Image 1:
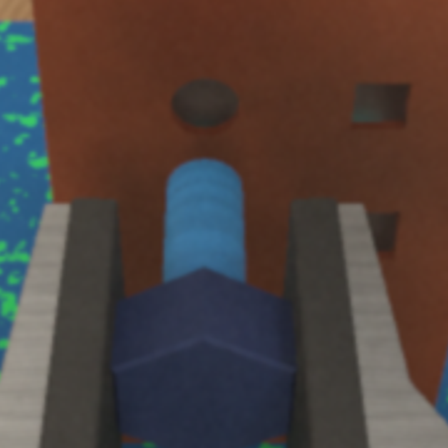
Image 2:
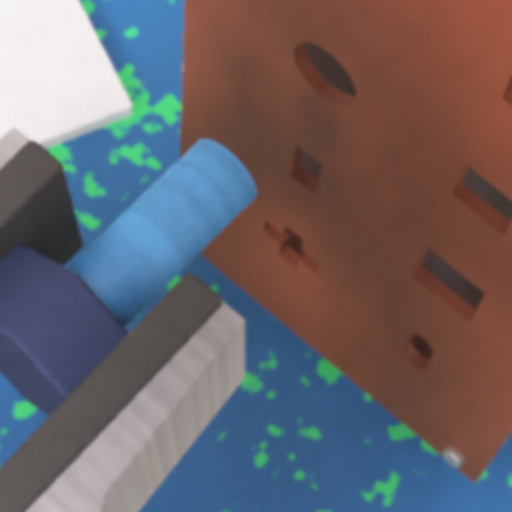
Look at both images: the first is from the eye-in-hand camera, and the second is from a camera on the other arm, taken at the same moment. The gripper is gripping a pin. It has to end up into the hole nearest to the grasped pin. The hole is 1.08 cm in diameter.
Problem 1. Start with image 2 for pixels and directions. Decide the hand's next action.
It's lined up and straight, so guide it straight in.
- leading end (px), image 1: [204, 188]
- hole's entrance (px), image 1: [205, 107]
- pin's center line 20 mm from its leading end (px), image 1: [204, 292]
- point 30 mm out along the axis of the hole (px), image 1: [205, 240]
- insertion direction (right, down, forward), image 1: [0.00, -0.49, 0.87]
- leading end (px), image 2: [226, 169]
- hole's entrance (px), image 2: [324, 74]
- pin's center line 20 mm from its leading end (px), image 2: [120, 273]
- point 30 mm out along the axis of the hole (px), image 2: [172, 224]
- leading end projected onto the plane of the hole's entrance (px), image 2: [324, 74]
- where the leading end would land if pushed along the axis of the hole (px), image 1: [204, 107]
